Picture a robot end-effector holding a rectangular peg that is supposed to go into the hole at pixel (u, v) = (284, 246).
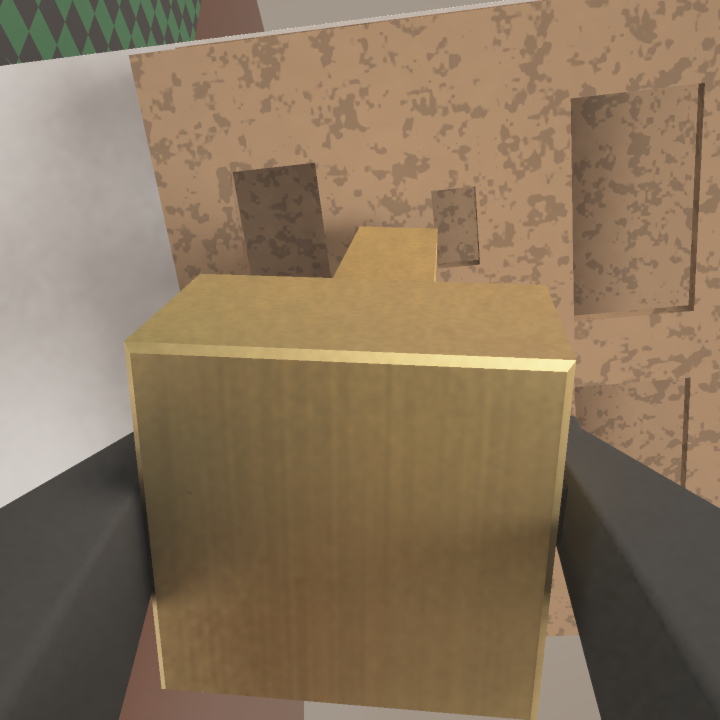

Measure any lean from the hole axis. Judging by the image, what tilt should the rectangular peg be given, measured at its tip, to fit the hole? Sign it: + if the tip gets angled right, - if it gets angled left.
-4°
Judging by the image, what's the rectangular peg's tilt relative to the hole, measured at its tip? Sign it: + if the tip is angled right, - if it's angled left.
4°
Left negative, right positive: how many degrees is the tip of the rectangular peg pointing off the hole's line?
4°
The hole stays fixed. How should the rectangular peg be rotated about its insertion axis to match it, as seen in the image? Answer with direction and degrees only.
counterclockwise 7 degrees
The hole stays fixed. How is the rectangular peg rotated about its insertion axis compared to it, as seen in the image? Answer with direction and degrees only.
clockwise 7 degrees
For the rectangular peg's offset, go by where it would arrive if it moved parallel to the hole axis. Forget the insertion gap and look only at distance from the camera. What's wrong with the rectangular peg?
Too far from the camera.
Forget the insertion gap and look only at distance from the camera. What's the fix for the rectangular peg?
Move it toward the camera.
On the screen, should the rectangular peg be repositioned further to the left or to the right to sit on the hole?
It should be repositioned further to the left.
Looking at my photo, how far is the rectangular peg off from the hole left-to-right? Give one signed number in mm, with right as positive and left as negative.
+30.6 mm
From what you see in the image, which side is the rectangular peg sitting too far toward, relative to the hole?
The right
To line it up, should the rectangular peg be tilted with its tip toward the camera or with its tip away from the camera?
Tilt it 2° with its tip toward the camera.
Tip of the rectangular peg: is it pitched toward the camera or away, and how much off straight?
Away, 2°
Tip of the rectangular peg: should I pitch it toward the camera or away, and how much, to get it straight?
Toward, 2°
